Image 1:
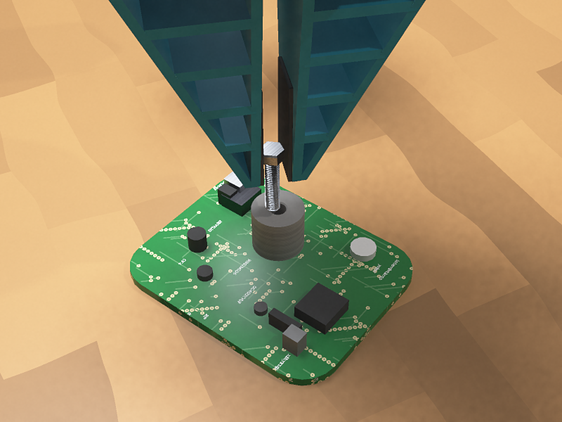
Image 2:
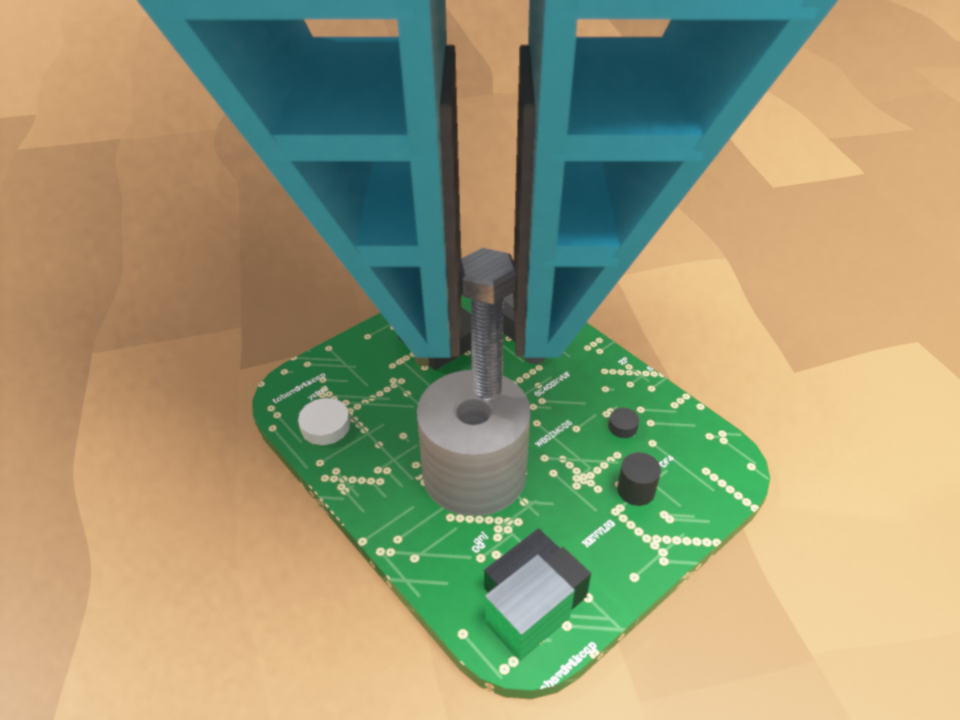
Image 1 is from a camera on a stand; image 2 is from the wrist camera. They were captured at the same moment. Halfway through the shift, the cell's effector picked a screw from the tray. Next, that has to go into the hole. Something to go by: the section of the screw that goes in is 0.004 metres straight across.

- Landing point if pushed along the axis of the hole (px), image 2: (487, 401)
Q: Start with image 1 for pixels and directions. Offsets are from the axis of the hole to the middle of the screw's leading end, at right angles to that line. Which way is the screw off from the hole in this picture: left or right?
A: left
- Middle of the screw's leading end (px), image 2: (487, 389)
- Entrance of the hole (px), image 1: (277, 208)
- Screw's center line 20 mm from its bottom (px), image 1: (271, 150)
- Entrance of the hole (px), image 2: (473, 410)
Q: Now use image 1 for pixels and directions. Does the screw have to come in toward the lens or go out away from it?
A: out
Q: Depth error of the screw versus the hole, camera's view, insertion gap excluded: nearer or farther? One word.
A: nearer
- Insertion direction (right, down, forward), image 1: [0.00, 0.72, 0.69]
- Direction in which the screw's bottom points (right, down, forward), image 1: [0.00, 0.72, 0.69]
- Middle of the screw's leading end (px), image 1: (272, 207)
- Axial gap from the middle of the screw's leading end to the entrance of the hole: 2.2 mm
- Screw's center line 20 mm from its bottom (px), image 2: (487, 267)
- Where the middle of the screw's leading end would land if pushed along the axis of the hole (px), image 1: (272, 213)
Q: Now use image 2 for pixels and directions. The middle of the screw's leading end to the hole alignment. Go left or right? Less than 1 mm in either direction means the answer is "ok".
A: Left
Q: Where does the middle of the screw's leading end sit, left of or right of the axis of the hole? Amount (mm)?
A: Right, 1.8 mm
